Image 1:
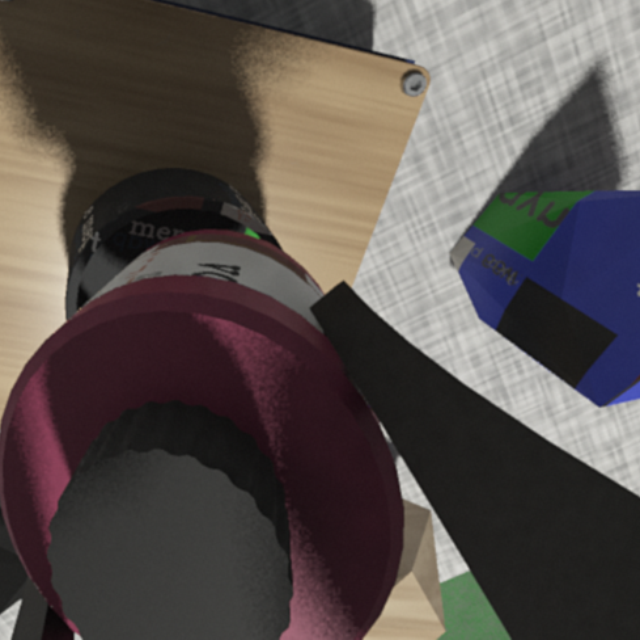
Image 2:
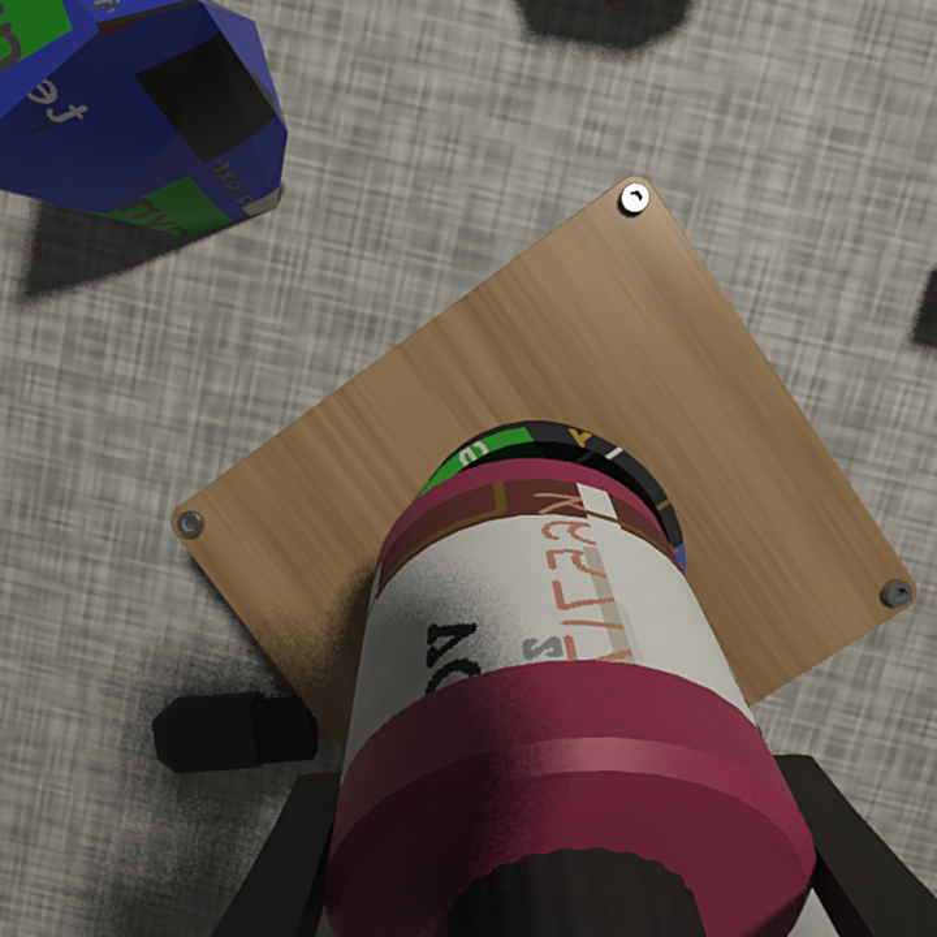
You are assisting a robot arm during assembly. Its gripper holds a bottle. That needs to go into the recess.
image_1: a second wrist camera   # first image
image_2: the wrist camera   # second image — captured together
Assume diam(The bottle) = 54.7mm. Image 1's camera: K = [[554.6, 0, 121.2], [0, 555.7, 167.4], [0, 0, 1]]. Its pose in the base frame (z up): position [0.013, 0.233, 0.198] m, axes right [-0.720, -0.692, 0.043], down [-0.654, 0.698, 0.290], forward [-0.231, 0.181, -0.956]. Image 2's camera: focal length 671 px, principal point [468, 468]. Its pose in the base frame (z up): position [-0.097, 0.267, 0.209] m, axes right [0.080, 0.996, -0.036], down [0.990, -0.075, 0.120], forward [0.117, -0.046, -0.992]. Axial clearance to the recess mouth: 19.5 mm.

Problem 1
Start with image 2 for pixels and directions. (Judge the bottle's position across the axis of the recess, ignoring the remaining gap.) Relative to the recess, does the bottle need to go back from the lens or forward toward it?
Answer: Back from the lens, 3.9 mm.
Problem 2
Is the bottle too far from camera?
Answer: No
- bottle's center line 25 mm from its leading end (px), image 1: [206, 390]
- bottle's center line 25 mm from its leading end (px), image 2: [536, 683]
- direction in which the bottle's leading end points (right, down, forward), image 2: [-0.02, -0.48, 0.88]
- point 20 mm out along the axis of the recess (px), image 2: [549, 597]
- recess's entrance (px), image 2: [541, 569]
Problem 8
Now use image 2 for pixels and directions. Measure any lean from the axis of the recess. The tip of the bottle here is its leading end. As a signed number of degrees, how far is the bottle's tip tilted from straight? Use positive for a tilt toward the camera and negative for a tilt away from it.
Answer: +22°
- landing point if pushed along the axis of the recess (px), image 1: [202, 301]
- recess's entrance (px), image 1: [180, 305]
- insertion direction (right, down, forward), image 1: [-0.04, -0.29, 0.96]
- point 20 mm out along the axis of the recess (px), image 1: [192, 351]
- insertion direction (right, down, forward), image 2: [0.04, -0.12, 0.99]
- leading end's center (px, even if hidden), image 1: [217, 344]
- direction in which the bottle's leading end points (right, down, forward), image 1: [0.25, -0.04, 0.97]
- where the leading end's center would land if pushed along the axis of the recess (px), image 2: [517, 556]
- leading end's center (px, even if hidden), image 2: [521, 582]
